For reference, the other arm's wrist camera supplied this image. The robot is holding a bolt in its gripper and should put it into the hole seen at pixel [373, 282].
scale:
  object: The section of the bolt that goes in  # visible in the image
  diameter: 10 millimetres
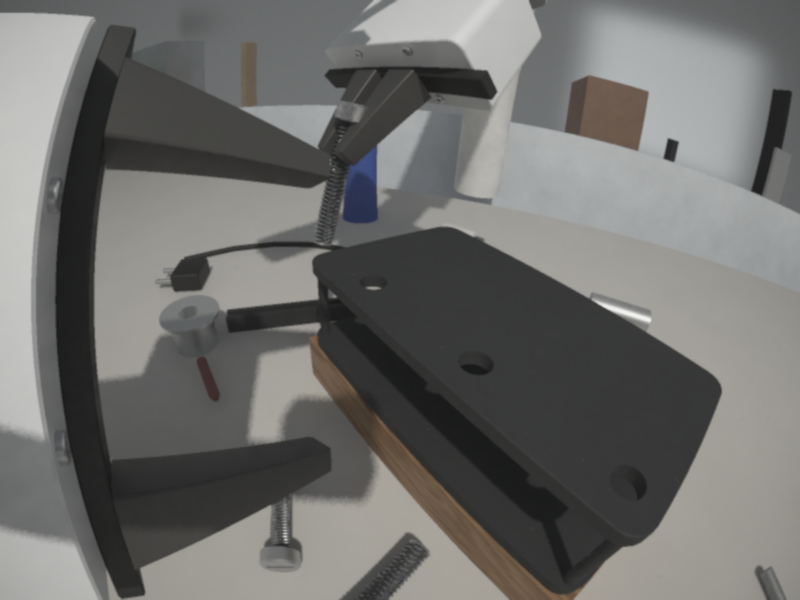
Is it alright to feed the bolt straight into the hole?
No. Swing the bolt's upper end 13° left, pivoting on its tip. Move the bolt 22 mm right and 35 mm closer to the camera. Then guide it straight in.
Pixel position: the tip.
[322, 241]
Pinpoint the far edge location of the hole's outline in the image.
[372, 275]
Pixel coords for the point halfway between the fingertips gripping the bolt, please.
[334, 156]
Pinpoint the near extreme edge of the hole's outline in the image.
[374, 289]
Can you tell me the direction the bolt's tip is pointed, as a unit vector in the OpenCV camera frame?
[-0.27, 0.84, 0.46]
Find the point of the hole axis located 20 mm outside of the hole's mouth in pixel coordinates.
[374, 236]
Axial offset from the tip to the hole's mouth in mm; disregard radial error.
3 mm
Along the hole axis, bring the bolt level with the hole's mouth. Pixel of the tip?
[322, 246]
